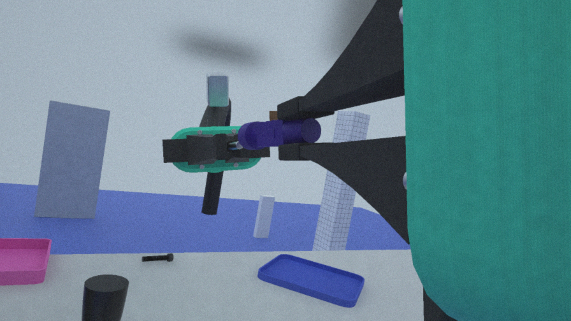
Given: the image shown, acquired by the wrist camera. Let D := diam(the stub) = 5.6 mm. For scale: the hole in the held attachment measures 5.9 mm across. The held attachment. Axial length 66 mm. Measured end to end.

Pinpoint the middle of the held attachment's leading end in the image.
x=249, y=136
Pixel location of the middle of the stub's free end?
x=239, y=145
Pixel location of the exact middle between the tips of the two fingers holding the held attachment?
x=294, y=132
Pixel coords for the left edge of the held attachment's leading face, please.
x=237, y=135
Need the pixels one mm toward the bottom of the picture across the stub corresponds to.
1.4
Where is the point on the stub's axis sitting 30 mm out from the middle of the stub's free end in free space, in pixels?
x=250, y=143
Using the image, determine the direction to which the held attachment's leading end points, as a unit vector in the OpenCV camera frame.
[-0.51, -0.02, 0.86]
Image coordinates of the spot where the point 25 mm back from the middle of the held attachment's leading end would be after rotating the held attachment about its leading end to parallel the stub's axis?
x=261, y=133
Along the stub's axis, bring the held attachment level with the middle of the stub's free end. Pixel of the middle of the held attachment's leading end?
x=238, y=138
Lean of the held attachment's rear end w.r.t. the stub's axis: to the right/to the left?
right
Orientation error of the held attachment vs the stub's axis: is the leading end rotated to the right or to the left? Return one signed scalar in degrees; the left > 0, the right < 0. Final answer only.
11
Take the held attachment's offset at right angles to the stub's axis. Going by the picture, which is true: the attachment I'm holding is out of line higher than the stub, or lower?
higher
